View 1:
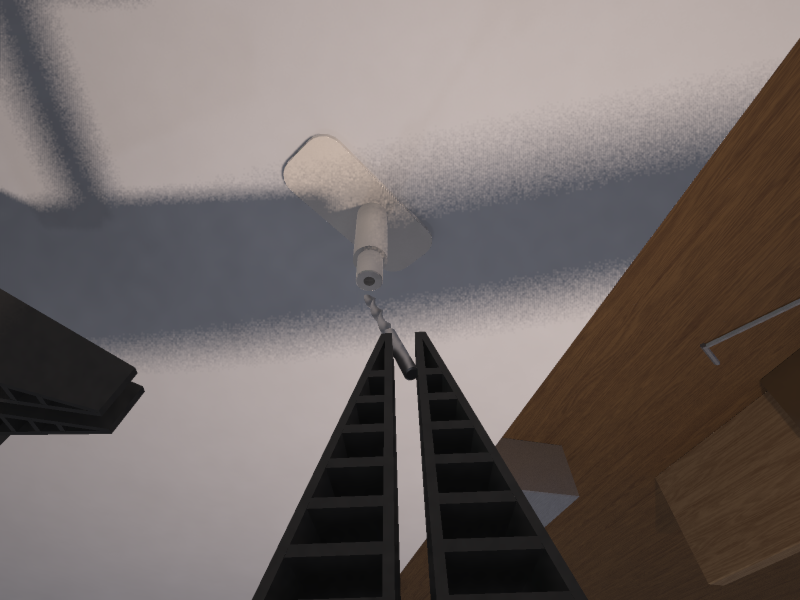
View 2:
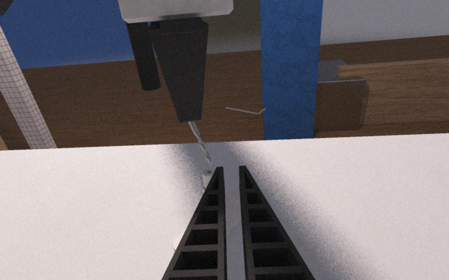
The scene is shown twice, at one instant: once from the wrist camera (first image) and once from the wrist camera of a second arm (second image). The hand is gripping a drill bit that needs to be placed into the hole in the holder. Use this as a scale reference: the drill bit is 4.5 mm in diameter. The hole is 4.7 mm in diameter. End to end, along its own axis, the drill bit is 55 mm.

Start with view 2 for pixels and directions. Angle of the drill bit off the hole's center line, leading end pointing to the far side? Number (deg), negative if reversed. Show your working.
If it were straight, the drill bit would be seen about 56° from end-on
It's seen about 72° from end-on
Its rear end leans 72 - 56 = 16° to the far side, so its leading end points to the near side
=> -16
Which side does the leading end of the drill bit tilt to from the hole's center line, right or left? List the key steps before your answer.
Leading end at [211, 164]
30 mm back along its center line: [196, 132]
If it were straight, that would be at [206, 133]
The difference has a component of 10.3 px left
At about 1.27 px/mm, that's 10.3 / 1.27 = 8.1 mm
Its rear end leans asin(8.1 / 30) = 16° that way, so its leading end points right
=> Right
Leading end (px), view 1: [368, 297]
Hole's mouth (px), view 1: [369, 281]
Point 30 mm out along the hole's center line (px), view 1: [366, 333]
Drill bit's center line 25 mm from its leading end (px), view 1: [384, 325]
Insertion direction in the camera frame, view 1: [-0.01, -0.64, 0.77]
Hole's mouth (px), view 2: [209, 172]
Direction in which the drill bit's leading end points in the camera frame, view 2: [0.39, 0.89, 0.25]
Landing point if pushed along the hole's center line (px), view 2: [212, 171]
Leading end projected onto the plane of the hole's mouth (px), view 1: [369, 286]
